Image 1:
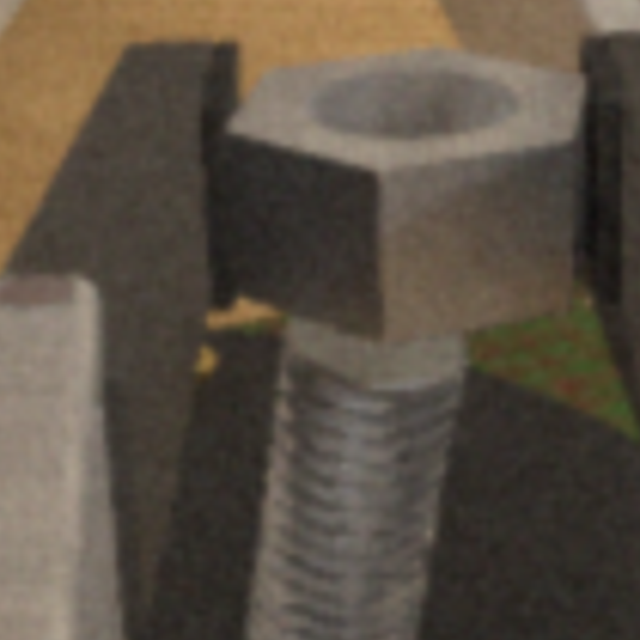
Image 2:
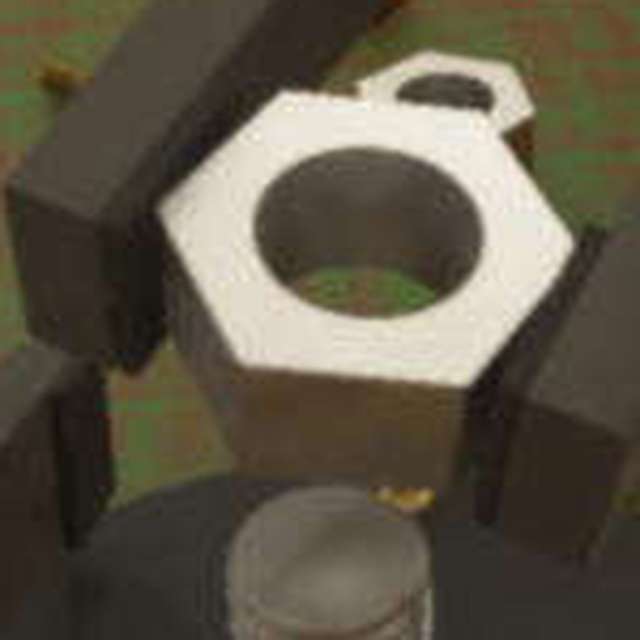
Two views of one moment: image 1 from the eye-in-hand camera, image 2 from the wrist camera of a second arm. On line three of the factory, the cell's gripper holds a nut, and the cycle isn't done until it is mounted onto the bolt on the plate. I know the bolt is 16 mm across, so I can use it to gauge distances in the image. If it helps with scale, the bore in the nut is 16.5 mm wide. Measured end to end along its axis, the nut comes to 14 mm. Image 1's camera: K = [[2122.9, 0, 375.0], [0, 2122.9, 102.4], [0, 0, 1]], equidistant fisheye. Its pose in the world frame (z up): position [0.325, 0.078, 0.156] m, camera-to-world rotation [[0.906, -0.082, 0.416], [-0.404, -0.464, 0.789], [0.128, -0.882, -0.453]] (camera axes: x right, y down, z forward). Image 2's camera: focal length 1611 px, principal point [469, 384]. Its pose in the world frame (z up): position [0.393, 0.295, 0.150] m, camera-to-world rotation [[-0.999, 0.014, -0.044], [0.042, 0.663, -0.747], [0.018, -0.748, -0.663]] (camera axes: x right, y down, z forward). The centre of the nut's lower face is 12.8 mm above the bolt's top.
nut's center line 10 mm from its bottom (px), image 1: [412, 147]
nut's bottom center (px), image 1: [414, 268]
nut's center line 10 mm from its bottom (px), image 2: [366, 262]
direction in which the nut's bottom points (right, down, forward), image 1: [0.03, 0.95, 0.31]
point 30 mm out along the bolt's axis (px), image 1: [426, 14]
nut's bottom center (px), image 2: [360, 348]
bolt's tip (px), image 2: [327, 552]

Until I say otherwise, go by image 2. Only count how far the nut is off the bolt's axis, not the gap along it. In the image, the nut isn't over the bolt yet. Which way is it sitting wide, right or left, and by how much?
Right, 3.3 mm
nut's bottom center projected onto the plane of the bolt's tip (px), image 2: [364, 466]
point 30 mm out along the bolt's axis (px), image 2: [308, 240]

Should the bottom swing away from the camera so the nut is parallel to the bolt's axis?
no

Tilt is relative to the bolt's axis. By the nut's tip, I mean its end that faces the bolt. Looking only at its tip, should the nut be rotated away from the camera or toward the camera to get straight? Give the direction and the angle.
Toward the camera, 11.9°

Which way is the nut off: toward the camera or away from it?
Away from the camera, 9.2 mm.
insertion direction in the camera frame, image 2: [-0.02, 0.75, 0.66]
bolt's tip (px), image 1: [377, 333]

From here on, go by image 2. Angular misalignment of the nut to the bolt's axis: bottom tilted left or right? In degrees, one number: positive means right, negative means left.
-3.8

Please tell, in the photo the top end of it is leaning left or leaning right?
right
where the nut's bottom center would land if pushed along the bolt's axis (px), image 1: [393, 401]
